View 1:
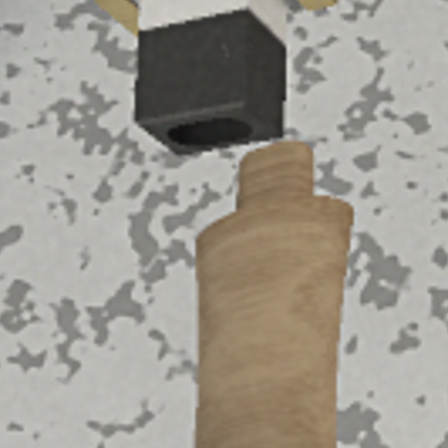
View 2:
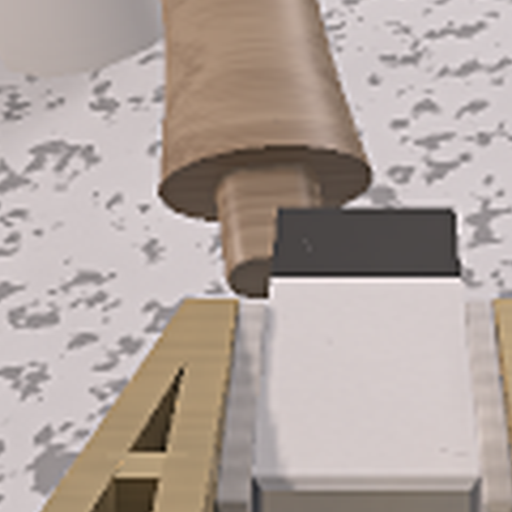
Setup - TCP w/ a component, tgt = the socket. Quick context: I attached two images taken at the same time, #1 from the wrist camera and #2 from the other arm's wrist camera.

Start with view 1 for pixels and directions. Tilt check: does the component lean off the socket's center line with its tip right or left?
right
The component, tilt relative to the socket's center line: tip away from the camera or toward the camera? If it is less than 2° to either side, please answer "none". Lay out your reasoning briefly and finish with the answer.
If it were straight, the component would be seen about 67° from end-on
It's seen about 46° from end-on
Its back end leans 67 - 46 = 21° toward the camera, so its tip points away from the camera
Answer: away
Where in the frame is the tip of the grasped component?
(276, 159)
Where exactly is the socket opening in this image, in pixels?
(209, 132)
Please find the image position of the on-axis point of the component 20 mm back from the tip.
(269, 317)
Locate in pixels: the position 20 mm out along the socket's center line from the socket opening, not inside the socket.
(202, 324)
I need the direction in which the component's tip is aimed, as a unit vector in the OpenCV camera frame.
[0.03, -0.75, 0.66]
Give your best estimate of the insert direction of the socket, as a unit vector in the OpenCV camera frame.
[0.02, -0.94, 0.34]
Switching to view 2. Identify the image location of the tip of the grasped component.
(280, 276)
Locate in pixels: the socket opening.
(366, 262)
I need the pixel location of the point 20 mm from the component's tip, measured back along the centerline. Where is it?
(253, 92)
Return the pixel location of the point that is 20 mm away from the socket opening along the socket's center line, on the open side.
(366, 146)
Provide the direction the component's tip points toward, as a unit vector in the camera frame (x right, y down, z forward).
[0.14, 0.61, -0.78]
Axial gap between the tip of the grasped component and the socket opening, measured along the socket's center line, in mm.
2.9 mm
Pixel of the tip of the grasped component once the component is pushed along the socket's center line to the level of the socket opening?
(278, 295)
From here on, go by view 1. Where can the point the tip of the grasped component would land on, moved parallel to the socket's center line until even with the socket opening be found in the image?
(277, 132)
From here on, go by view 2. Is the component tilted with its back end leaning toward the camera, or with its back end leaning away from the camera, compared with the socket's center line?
toward
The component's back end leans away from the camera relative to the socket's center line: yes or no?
no
